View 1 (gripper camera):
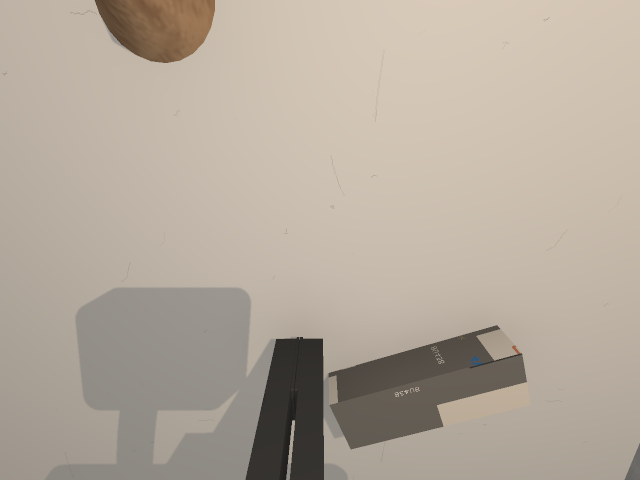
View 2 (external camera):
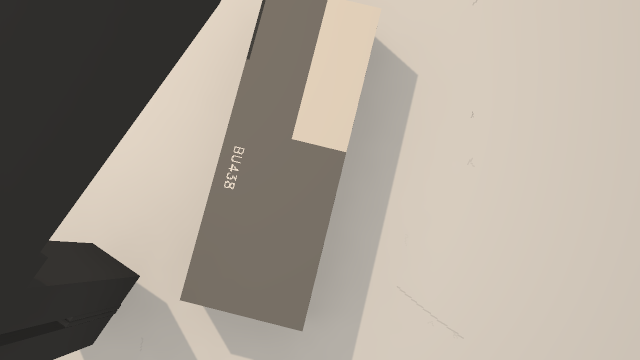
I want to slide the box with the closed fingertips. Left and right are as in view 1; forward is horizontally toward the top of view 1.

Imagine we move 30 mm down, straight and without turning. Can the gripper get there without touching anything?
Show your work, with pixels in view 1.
Path of the gripper's tip: (300, 350) to (303, 318)
Height above the table: 10 mm to -20 mm
After 10 mm, a finger hits the table at (301, 325).
Answer: No.
